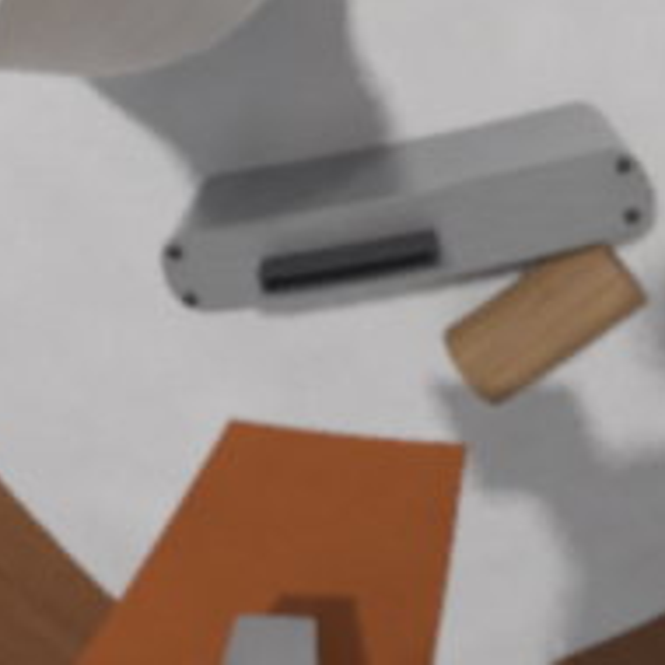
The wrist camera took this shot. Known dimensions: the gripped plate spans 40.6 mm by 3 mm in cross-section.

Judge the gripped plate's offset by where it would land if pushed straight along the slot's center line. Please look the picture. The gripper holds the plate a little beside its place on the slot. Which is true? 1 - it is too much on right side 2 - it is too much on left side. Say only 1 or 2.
1
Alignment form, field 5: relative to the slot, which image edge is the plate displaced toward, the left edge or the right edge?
Right edge
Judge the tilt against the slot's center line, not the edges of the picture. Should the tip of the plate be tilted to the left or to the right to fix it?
The tip should be tilted to the left.
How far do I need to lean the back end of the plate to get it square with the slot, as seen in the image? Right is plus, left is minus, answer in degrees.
8°
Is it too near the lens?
Yes
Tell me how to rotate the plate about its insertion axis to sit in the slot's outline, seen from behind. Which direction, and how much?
Counterclockwise, 13 degrees
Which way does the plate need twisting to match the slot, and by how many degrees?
Counterclockwise, 13°
